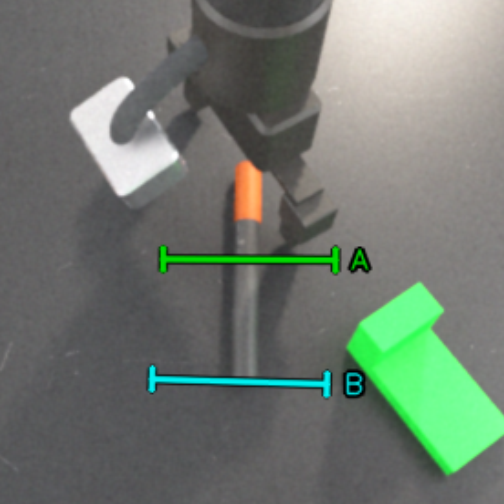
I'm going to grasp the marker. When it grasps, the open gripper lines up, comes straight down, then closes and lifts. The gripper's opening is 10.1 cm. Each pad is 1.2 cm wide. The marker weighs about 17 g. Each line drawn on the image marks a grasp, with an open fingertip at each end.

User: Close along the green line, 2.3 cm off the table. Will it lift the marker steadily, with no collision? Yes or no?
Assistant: No
